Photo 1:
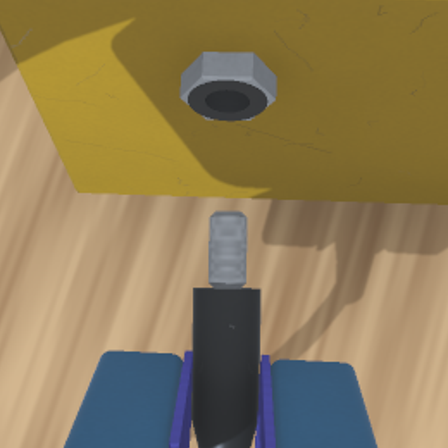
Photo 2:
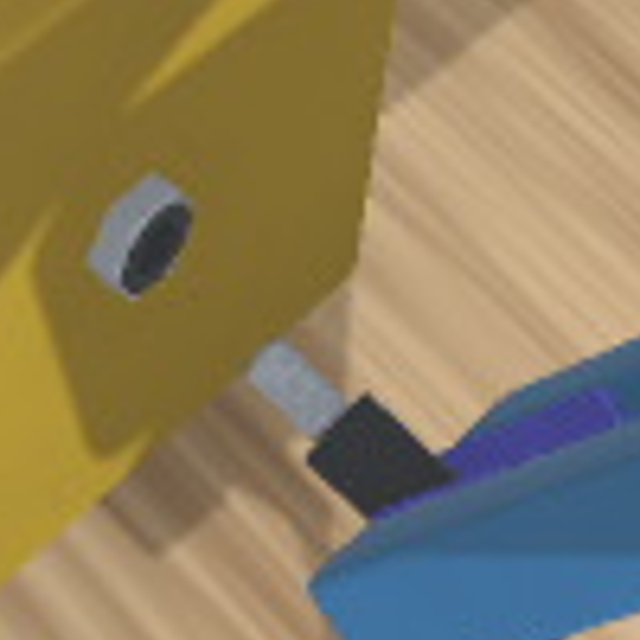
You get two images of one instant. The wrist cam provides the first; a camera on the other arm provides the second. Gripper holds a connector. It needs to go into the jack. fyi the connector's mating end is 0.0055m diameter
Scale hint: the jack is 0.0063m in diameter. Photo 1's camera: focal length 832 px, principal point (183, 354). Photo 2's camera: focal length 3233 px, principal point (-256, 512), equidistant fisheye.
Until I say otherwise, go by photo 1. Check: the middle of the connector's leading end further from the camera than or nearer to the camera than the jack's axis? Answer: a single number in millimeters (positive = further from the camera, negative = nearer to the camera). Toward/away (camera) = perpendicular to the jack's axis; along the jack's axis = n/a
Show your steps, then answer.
Photo 1: tip at (228, 211), jack at (227, 101)
Photo 2: tip at (257, 354), jack at (156, 247)
Let g be the gap along the axis, d the offset away from photo 1's camera, and s the offset to the right in photo 1
s ≈ 1.0 mm
In photo 1 it looks 15.2 mm out along the axis: 0.87 g + 0.48 d = 15.2
In photo 2 it looks 3.5 mm across the axis (down is positive): 0.64 d - 0.77 s = 3.5
Solving: g = 13.8 mm, d = 6.7 mm
Final answer: 6.7

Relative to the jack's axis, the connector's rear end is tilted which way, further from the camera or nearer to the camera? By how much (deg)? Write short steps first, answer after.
If it were straight, the connector would be seen about 68° from end-on
It's seen about 86° from end-on
Its rear end leans 86 - 68 = 18° further from the camera, so its tip points nearer to the camera
Final answer: 18 deg further

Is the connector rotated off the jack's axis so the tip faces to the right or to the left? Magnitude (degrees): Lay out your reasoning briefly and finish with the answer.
Tip at (228, 211)
30 mm back along its center line: (224, 417)
If it were straight, that would be at (217, 418)
The difference has a component of 8.0 px to the right
At about 7.05 px/mm, that's 8.0 / 7.05 = 1.1 mm
Its rear end leans asin(1.1 / 30) = 2° that way, so its tip points to the left
Final answer: 2 deg left

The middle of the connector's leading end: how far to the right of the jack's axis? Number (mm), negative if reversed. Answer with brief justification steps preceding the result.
Tip at (228, 211), jack at (227, 101)
Gap along the axis ≈ 13.6 mm
Pushed straight in, it lands at (233, 124)
Its miss has a component of 6.9 px to the right
Scale that way ≈ 6.98 px/mm
Offset = 6.9 / 6.98 = 1.0 mm
Final answer: 1.0
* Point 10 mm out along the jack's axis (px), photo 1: (223, 168)
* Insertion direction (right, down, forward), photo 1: [0.06, -0.98, 0.21]
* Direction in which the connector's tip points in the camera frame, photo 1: [0.01, -0.99, -0.10]
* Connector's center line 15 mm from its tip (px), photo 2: (363, 453)
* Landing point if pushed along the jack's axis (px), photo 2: (157, 287)

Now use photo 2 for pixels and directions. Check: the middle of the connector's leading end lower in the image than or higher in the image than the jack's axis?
Lower

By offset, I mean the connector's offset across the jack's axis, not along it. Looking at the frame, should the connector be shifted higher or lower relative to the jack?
Higher
